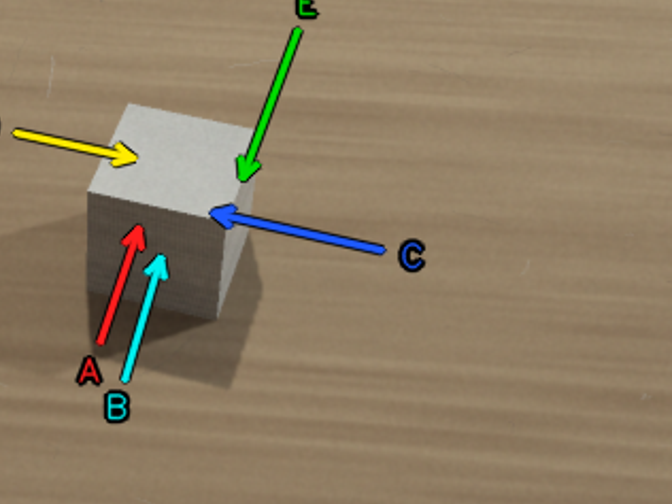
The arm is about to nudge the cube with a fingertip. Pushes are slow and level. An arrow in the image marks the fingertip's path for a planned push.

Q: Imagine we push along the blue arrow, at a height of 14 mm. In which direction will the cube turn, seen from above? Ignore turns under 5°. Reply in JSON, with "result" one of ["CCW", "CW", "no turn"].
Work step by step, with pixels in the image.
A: The push goes from (381, 250) to (214, 213).
In the image, it goes mostly left.
The center of mass is at (172, 211). Projected to the push's height, it's at (172, 206).
The push's line passes through the center of mass.
Pushing left, through the center of mass, slides it with almost no turn.
Answer: {"result": "no turn"}
